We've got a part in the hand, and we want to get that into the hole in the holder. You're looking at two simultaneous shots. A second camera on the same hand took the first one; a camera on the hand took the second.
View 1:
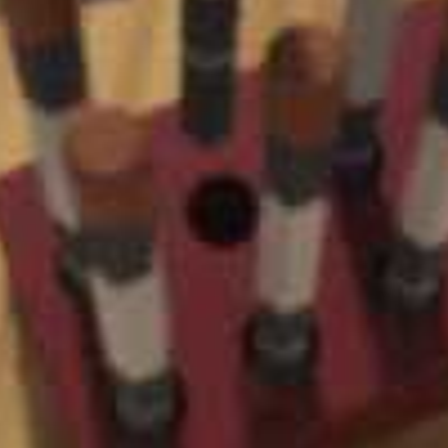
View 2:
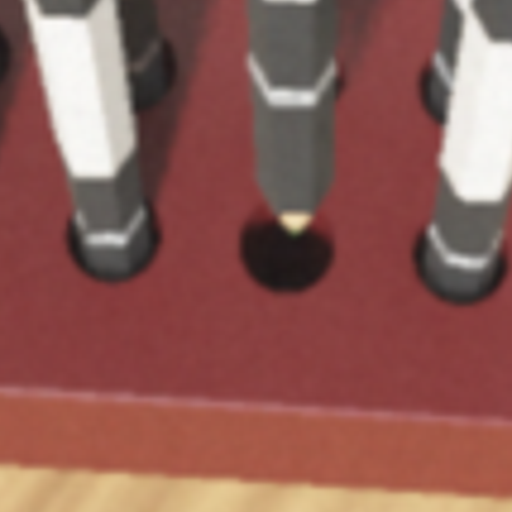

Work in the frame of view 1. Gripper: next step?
Shift the part 2.1 mm right and 2.5 mm toward the camera. Then push it straight in.

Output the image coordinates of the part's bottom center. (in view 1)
x=205, y=151

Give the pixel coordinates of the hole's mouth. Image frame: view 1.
x=222, y=210

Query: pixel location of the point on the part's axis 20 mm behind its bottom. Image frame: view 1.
x=207, y=98

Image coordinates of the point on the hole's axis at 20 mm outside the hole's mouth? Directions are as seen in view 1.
x=222, y=161

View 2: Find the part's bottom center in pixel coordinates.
x=296, y=227

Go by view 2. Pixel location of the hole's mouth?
x=287, y=245

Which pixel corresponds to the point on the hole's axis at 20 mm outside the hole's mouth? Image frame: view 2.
x=287, y=183

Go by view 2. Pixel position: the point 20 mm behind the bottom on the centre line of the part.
x=294, y=153

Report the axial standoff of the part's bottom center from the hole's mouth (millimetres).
16.4

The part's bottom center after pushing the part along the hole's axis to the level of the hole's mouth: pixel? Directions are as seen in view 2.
x=295, y=276

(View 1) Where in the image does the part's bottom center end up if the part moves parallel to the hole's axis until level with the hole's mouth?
x=206, y=191
